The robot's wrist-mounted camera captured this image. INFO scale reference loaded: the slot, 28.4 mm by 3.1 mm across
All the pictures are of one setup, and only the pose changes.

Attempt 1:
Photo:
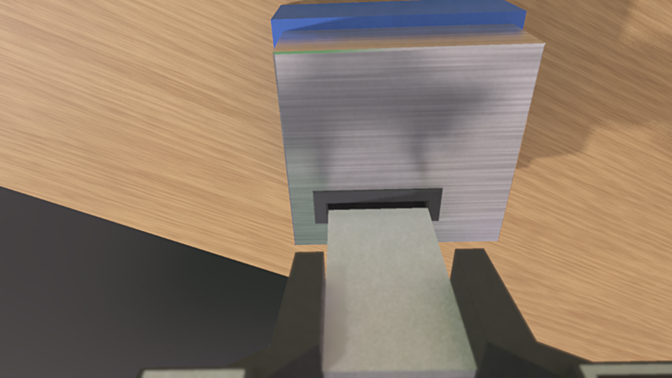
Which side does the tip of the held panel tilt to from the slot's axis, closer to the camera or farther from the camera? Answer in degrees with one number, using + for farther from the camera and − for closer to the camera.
0.0

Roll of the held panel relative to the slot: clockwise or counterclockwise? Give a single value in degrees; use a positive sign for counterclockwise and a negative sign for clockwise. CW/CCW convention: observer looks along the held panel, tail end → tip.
0.0

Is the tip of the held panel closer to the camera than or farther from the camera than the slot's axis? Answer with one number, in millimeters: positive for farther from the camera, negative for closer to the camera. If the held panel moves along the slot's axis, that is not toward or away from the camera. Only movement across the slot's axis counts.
0.0

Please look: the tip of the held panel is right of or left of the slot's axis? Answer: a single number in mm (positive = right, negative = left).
0.0
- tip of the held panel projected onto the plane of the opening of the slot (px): (377,207)
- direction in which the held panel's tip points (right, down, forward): [0.01, -0.55, 0.84]

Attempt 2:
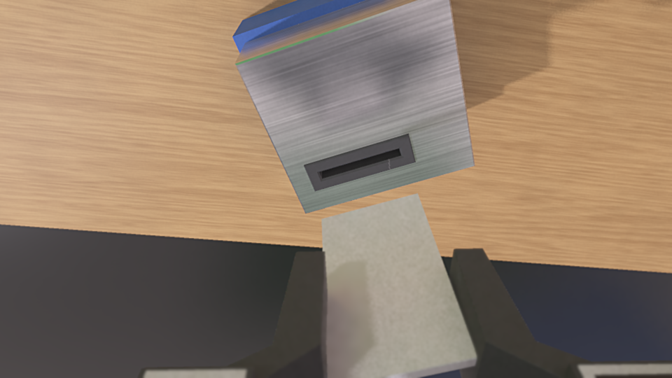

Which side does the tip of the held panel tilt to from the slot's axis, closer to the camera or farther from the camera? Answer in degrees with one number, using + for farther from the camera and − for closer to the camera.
-0.5

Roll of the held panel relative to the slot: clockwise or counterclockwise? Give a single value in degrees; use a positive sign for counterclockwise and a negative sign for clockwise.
-1.2

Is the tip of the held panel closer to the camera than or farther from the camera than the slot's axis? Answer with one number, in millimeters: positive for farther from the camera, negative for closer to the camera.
-2.2

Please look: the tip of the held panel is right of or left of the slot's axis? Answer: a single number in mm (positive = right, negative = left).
0.6
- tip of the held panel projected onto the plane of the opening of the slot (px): (361,158)
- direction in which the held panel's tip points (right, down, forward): [-0.05, -0.58, 0.81]

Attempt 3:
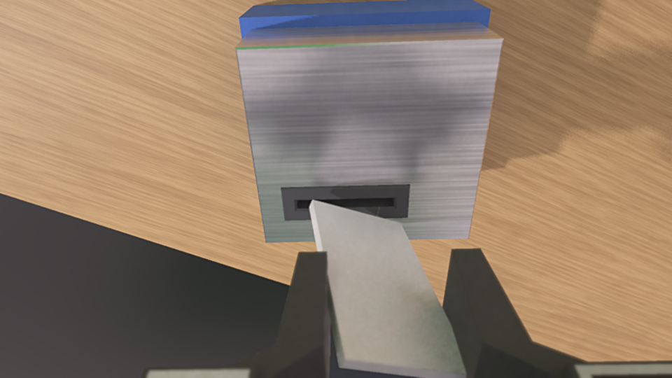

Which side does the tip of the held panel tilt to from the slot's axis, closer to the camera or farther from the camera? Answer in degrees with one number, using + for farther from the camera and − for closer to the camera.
-0.6

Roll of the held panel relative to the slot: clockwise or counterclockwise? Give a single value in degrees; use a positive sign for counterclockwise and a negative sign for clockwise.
-24.8

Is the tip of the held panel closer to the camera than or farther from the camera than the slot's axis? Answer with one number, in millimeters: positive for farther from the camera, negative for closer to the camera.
1.5

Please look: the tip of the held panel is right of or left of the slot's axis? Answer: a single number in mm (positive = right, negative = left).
3.0
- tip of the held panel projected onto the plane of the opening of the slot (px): (356,208)
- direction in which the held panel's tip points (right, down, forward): [-0.16, -0.52, 0.84]
